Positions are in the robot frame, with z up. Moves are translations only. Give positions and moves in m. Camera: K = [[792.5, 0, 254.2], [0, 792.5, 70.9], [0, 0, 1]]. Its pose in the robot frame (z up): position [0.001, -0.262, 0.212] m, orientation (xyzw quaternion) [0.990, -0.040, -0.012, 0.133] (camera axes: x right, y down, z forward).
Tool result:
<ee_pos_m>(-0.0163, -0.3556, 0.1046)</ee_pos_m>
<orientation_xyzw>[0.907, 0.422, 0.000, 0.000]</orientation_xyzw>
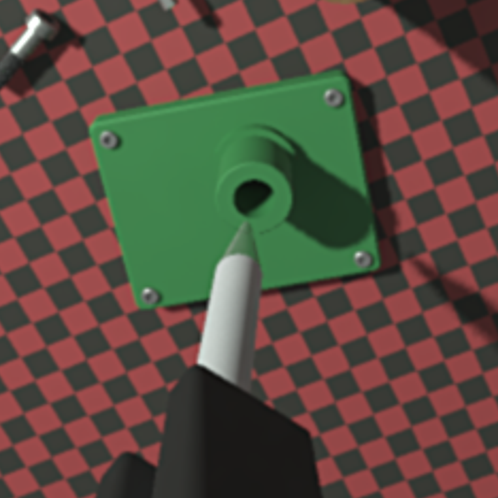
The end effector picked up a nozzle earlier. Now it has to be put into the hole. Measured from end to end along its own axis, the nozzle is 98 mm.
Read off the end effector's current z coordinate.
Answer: 0.1046
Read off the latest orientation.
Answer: [0.907, 0.422, 0.000, 0.000]
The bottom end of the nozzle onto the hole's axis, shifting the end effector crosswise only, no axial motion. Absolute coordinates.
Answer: (-0.0147, -0.3556, 0.1046)
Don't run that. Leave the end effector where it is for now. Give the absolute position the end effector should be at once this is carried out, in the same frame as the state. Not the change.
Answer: (-0.0163, -0.3556, 0.1046)
